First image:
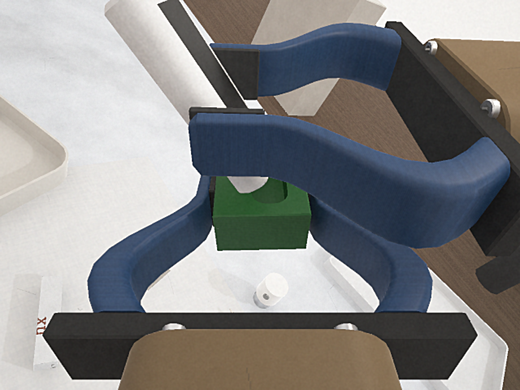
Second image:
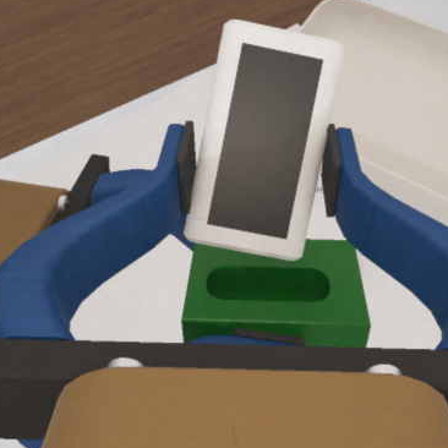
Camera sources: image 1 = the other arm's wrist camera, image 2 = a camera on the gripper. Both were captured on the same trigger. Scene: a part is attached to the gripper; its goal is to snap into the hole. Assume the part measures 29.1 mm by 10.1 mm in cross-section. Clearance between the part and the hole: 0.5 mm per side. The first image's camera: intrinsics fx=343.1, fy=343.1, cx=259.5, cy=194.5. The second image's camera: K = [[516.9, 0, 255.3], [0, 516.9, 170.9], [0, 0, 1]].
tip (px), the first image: (256, 165)
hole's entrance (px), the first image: (268, 170)
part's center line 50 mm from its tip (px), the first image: (143, 1)
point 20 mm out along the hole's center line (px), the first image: (269, 117)
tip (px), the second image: (242, 248)
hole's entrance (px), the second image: (268, 283)
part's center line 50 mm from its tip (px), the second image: (283, 43)
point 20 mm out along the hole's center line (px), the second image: (270, 220)
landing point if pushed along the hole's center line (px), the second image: (242, 270)
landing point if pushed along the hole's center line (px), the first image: (256, 184)
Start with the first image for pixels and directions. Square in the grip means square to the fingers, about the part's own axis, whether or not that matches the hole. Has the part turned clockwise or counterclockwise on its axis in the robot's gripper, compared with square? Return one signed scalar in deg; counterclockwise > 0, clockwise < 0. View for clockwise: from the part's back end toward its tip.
3
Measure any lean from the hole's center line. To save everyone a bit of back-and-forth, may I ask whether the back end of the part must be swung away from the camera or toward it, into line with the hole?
Toward
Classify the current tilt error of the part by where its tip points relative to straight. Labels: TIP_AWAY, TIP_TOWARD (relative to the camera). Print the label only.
TIP_TOWARD
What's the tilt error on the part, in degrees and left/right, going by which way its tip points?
31° right
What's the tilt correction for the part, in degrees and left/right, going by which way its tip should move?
31° left
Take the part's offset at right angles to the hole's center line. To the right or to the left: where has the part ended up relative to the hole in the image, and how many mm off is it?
To the left, 3.7 mm
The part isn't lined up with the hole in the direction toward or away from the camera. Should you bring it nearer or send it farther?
Farther
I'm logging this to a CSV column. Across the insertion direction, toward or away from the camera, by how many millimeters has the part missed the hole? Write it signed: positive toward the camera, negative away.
6.7
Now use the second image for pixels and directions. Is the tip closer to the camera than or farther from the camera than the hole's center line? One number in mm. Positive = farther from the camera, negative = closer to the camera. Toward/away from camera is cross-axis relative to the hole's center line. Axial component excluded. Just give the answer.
4.0
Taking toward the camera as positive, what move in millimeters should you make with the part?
4.0 mm
